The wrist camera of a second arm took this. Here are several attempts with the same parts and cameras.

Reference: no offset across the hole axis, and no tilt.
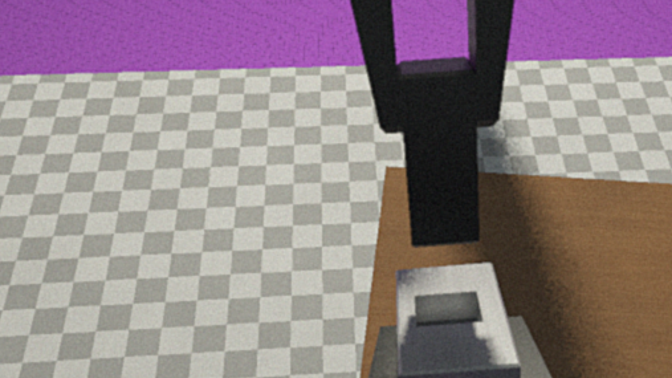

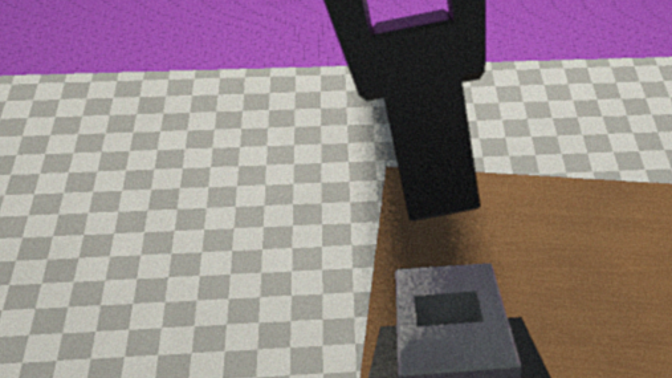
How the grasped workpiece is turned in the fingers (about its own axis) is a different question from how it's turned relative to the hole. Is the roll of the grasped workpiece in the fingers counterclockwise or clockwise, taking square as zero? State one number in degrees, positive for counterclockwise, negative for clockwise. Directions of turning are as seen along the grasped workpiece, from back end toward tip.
0
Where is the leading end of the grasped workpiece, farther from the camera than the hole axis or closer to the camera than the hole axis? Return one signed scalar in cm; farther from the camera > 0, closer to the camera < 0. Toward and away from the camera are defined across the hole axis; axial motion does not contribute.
-0.6
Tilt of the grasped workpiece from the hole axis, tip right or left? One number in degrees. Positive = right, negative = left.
7
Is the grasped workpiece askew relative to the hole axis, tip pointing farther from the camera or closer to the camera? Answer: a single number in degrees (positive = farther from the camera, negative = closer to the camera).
1
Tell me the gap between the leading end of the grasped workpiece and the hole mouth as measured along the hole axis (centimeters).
2.8 cm

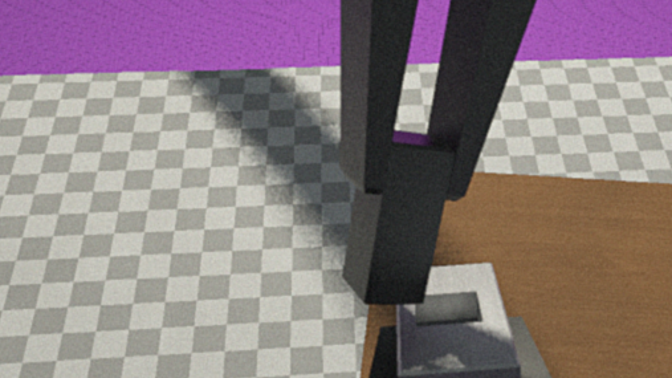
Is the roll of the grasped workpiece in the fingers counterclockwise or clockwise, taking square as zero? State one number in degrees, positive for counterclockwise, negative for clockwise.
0
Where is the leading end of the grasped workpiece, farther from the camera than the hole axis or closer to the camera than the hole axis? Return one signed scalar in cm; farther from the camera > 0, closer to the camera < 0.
-0.1
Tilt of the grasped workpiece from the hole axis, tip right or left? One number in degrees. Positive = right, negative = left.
-15
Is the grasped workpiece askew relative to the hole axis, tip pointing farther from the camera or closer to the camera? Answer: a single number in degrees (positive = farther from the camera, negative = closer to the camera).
-6
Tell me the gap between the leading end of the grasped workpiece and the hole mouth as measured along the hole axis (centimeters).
0.6 cm

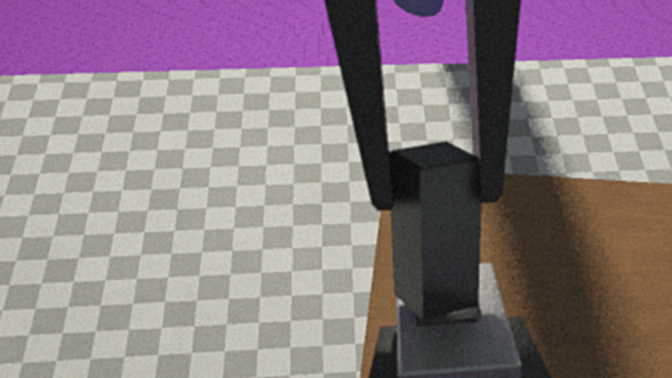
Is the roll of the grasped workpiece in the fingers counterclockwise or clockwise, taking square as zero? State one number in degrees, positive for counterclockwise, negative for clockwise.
26
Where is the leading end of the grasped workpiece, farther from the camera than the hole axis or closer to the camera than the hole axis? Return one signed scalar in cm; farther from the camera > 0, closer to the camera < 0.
0.0
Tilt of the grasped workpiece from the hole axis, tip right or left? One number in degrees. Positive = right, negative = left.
-3
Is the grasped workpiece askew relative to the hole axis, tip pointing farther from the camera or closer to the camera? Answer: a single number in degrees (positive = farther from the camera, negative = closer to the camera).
0
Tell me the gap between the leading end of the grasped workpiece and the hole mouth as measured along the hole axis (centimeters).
0.1 cm
